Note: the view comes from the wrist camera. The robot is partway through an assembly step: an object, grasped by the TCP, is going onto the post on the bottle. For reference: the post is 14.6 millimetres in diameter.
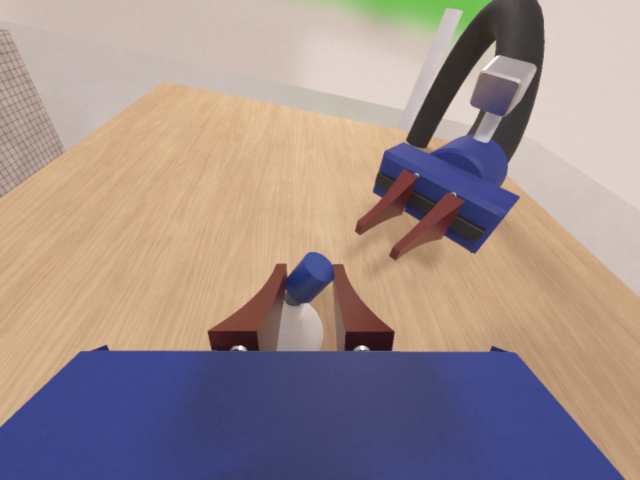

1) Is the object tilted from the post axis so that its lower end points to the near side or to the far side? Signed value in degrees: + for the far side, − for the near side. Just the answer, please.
-6

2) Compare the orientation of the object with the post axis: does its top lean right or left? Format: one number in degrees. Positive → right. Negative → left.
+20

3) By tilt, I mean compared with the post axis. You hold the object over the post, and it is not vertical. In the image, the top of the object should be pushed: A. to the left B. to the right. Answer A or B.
A
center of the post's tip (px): (293, 297)
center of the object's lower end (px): (299, 288)
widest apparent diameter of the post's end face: 24 px
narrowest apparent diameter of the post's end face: 20 px
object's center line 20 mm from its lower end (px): (318, 268)
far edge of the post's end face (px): (296, 288)
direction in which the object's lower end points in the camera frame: [-0.54, 0.64, 0.54]
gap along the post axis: 10.9 mm
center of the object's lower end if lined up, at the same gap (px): (296, 287)
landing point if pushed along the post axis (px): (296, 299)
